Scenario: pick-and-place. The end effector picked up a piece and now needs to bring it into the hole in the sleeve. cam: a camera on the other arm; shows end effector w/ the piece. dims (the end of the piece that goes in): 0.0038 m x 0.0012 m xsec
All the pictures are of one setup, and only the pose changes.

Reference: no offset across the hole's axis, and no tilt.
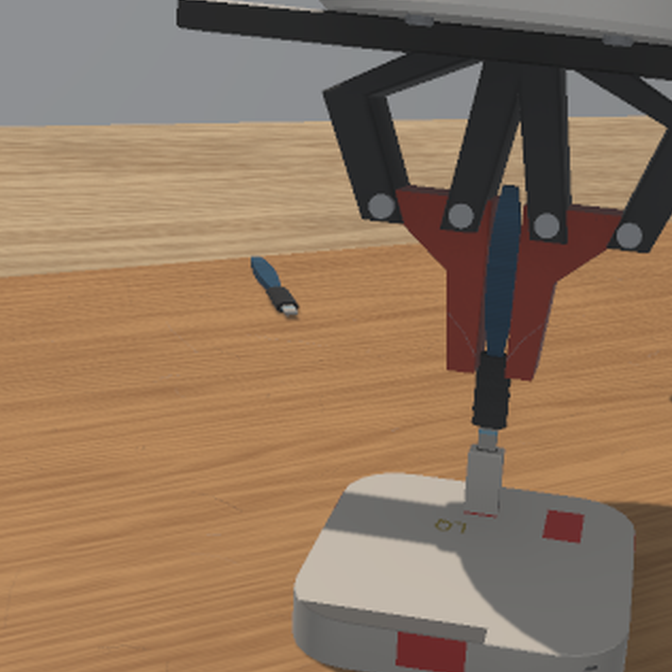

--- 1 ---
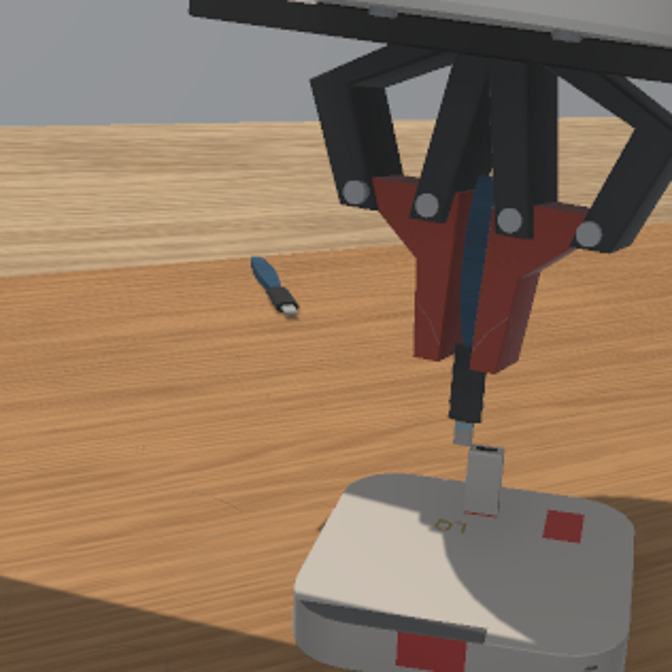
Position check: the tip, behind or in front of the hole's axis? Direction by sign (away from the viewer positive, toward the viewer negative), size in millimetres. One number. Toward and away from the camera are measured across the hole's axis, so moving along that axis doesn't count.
0.6
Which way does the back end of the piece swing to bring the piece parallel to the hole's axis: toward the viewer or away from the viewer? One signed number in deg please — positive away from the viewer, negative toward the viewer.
-7
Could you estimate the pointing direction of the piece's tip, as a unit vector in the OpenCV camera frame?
[-0.09, 0.98, 0.19]
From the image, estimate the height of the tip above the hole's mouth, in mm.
0.3 mm

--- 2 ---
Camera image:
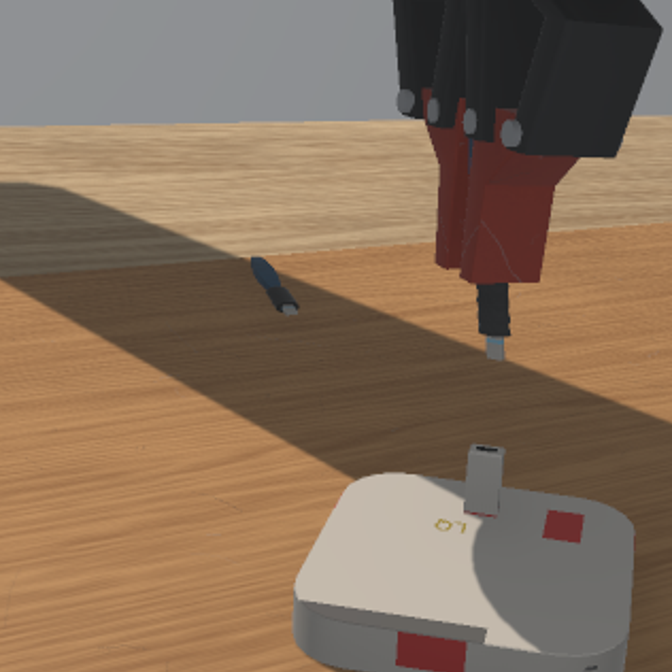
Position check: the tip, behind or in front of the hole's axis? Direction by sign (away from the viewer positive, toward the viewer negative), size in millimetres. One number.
3.6
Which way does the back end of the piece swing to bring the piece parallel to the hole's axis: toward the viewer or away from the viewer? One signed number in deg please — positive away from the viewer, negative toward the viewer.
-1
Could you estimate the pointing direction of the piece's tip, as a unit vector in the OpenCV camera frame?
[0.05, 0.95, 0.30]
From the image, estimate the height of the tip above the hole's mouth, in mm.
18.2 mm

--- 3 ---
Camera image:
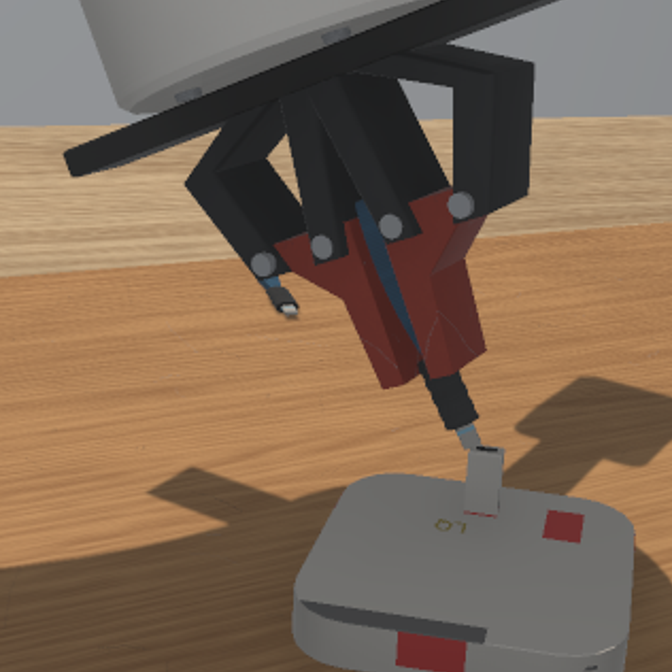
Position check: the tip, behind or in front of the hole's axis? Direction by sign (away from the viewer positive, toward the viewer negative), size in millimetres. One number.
-1.1
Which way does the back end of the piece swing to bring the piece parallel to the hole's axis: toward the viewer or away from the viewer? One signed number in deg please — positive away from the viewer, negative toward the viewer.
-1
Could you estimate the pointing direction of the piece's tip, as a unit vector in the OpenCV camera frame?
[0.38, 0.89, 0.26]
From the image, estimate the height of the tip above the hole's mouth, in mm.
1.0 mm
